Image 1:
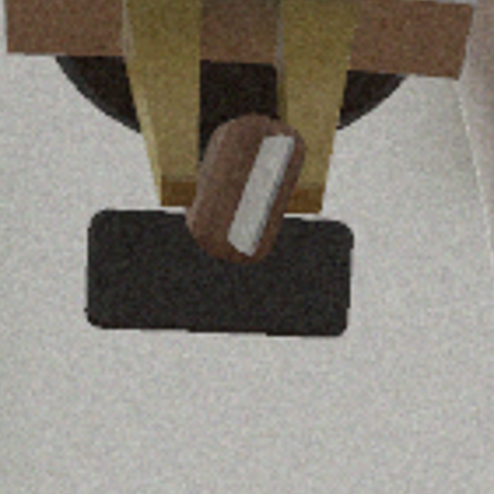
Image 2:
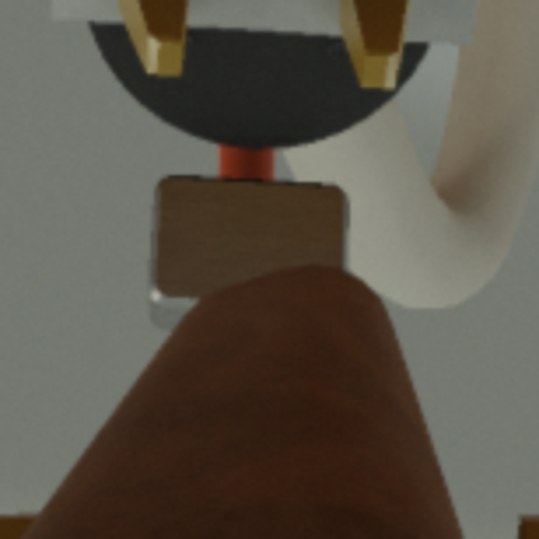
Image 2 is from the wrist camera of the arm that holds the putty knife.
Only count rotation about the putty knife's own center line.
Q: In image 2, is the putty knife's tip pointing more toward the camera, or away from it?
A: away

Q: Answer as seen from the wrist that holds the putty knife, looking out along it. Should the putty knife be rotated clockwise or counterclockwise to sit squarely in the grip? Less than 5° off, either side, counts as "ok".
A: clockwise

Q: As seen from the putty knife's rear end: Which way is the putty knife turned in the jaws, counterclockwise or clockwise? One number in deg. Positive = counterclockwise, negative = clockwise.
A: 16.4
